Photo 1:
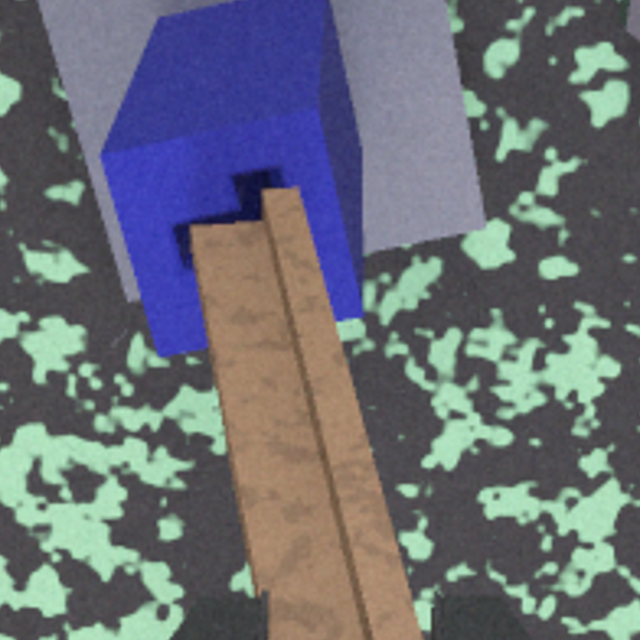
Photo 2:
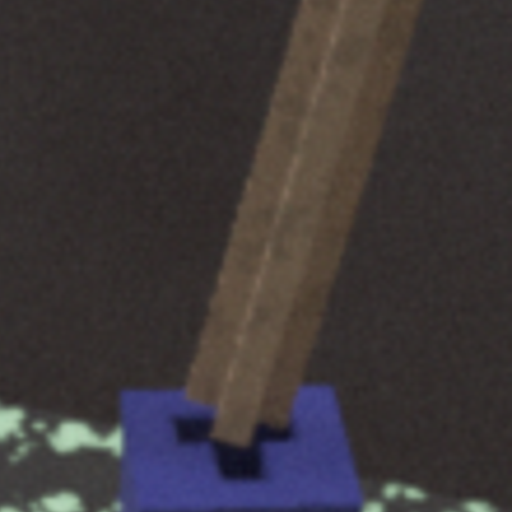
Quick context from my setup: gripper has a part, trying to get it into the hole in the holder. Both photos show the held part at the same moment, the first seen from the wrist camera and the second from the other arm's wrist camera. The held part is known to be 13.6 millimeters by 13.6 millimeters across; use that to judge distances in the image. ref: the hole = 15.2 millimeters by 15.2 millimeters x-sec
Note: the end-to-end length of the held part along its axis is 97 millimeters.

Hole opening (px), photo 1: [235, 238]
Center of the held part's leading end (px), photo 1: [244, 238]
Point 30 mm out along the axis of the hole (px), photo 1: [219, 326]
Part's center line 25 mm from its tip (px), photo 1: [271, 353]
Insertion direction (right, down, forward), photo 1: [0.00, -0.52, 0.85]
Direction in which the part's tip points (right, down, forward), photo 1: [-0.16, -0.69, 0.70]
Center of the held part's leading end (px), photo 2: [233, 420]
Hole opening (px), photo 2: [239, 446]
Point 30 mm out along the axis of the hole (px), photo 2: [248, 239]
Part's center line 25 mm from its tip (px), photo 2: [288, 244]
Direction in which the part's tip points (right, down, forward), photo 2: [-0.24, 0.83, 0.50]
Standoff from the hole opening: 2.8 mm
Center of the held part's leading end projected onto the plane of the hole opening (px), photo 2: [232, 439]
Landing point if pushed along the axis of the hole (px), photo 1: [246, 231]
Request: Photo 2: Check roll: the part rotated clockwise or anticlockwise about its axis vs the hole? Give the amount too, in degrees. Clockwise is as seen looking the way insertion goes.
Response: 12.1° clockwise
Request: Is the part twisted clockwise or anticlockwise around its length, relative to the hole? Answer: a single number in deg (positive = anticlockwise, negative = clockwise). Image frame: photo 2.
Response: -12.1
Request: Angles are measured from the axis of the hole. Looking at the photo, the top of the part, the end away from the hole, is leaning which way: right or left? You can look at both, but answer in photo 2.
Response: right
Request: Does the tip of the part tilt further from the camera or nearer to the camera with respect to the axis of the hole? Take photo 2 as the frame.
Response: Nearer
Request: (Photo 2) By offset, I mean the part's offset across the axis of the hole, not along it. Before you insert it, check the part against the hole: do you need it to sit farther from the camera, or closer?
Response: Closer
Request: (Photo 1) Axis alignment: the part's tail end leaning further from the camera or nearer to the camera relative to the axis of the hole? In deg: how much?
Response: 11.1° further
